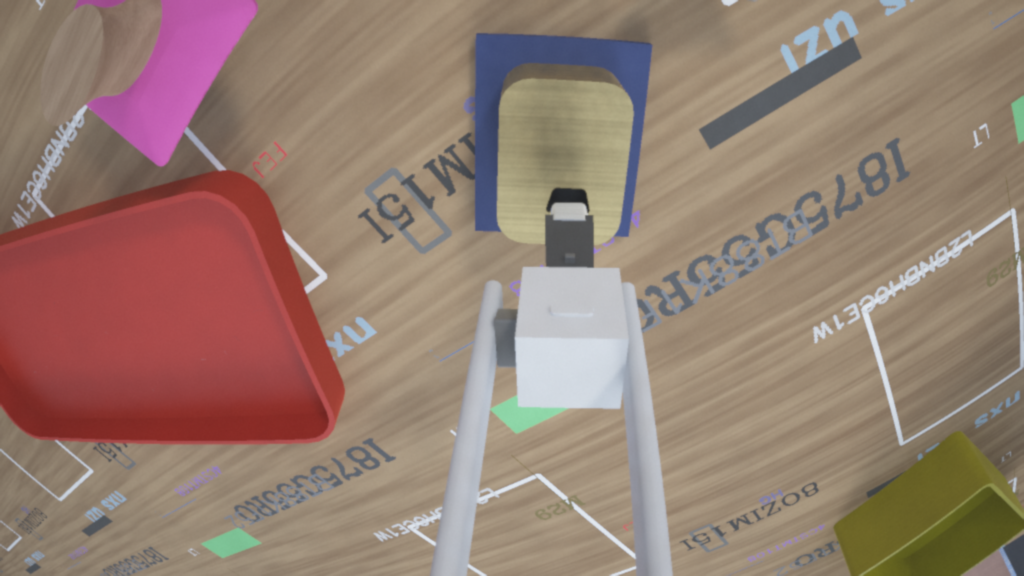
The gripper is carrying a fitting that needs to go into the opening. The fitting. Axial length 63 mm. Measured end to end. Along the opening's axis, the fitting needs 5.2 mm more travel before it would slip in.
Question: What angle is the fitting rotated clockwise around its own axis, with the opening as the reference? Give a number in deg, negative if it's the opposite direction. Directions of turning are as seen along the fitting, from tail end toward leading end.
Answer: -4
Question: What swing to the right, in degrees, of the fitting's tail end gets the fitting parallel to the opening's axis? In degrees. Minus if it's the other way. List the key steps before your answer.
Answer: Leading end at x=568, y=213
50 mm back along its center line: x=570, y=330
If it were straight, that would be at x=584, y=324
The difference has a component of 15.1 px to the left
At about 4.98 px/mm, that's 15.1 / 4.98 = 3.0 mm
Its tail end leans asin(3.0 / 50) = 3° that way, so its leading end points to the right
Answer: 3
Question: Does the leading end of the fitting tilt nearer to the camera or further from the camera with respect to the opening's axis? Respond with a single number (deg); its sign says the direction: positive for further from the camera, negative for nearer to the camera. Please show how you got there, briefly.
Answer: If it were straight, the fitting would be seen about 26° from end-on
It's seen about 28° from end-on
Its tail end leans 28 - 26 = 2° further from the camera, so its leading end points nearer to the camera
Answer: -2
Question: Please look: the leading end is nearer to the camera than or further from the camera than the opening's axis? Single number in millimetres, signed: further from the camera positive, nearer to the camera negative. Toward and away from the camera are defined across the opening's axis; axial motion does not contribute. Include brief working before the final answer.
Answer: Leading end at x=568, y=213, opening at x=568, y=200
Gap along the axis ≈ 5.2 mm
Pushed straight in, it lands at x=567, y=205
Its miss has a component of 4.7 px further from the camera
Scale that way ≈ 3.22 px/mm
Offset = 4.7 / 3.22 = 1.5 mm
Answer: 1.5
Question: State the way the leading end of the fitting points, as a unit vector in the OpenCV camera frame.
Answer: [0.08, -0.58, 0.81]
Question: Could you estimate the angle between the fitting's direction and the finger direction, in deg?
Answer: 0
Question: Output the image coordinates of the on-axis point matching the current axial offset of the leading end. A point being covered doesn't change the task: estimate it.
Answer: x=569, y=208
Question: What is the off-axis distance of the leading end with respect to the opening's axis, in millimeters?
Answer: 1.5
